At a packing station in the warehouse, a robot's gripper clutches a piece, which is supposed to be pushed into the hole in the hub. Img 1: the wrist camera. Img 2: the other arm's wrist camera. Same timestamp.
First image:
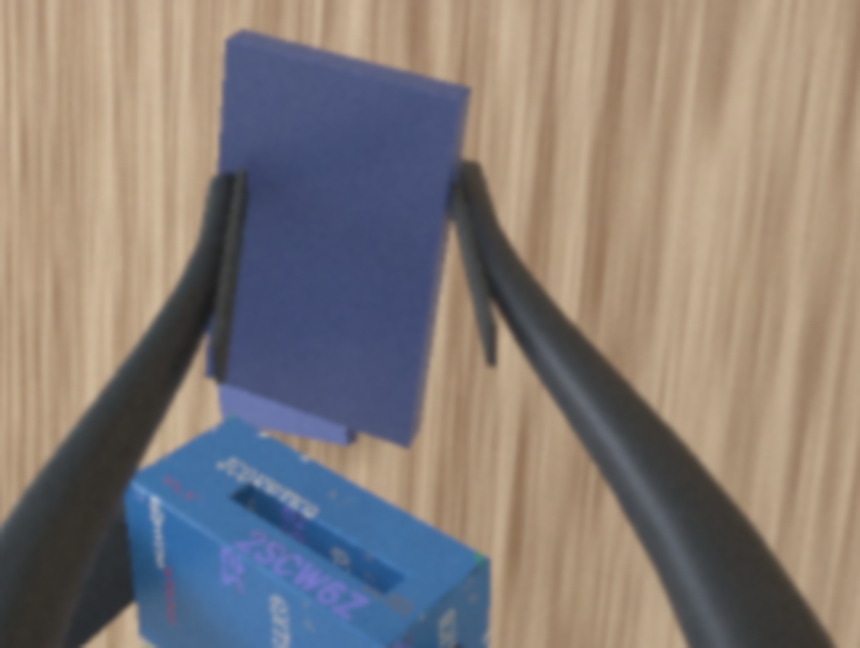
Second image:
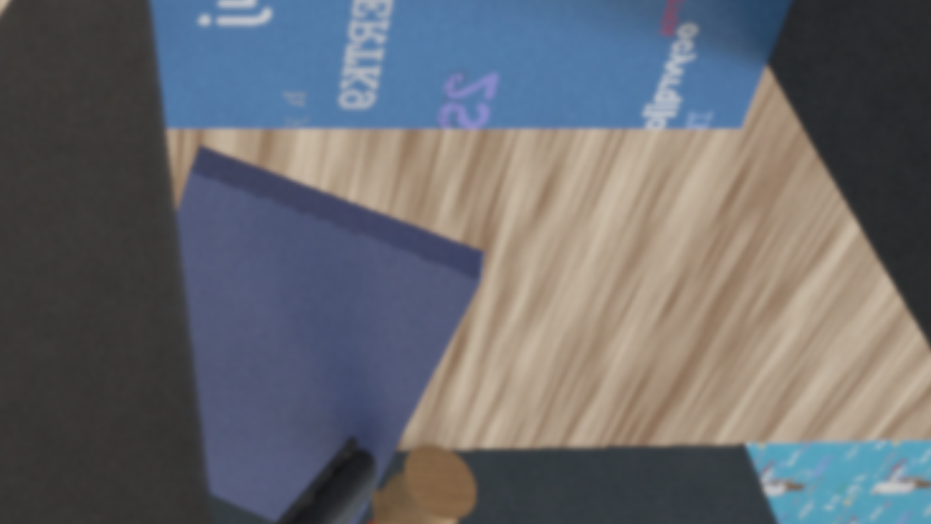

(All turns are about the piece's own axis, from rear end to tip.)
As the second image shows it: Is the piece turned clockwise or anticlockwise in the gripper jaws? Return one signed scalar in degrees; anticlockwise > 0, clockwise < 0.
25
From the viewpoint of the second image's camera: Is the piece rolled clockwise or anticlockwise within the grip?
Anticlockwise
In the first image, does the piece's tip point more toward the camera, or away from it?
Away
